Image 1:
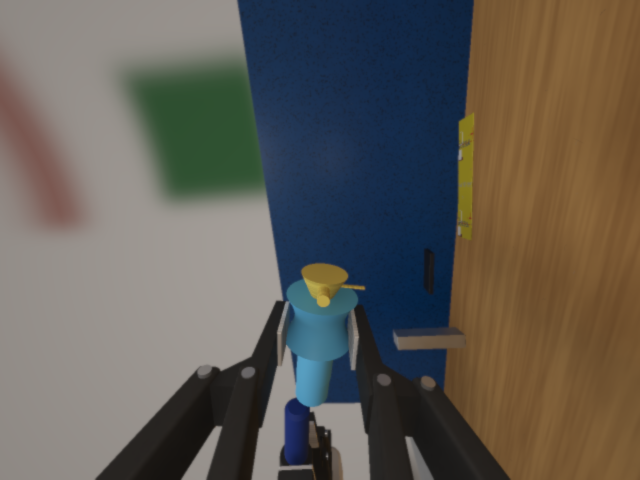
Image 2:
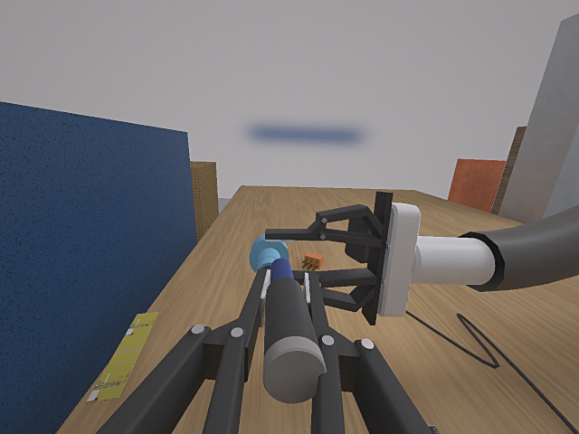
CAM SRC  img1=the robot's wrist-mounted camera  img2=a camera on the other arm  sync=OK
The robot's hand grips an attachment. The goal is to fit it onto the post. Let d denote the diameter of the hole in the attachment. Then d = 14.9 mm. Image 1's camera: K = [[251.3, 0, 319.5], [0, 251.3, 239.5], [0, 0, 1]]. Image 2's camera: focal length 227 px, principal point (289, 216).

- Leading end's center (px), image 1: (311, 392)
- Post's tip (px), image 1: (297, 406)
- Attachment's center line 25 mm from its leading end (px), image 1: (315, 358)
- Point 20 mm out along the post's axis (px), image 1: (298, 378)
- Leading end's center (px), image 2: (269, 275)
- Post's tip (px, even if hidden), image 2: (280, 266)
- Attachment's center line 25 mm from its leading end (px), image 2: (269, 264)
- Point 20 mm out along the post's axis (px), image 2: (279, 257)
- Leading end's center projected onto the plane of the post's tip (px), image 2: (269, 276)
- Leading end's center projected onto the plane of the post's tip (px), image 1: (311, 394)
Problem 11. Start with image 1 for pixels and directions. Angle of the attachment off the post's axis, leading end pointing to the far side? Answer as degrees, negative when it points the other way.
+0.4
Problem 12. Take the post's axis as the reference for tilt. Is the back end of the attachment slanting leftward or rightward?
It slants rightward.
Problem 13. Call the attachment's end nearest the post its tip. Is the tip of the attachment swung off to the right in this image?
No.
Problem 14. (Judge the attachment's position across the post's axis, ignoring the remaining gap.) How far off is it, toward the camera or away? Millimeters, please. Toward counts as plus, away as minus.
-7.5 mm
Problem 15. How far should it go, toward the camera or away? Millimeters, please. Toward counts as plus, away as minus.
+7.5 mm
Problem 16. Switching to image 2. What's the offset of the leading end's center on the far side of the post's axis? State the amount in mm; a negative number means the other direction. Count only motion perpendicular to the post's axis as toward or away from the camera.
+6.6
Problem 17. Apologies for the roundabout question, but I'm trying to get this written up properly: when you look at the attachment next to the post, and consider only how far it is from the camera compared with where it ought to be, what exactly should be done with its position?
Move it closer to the camera
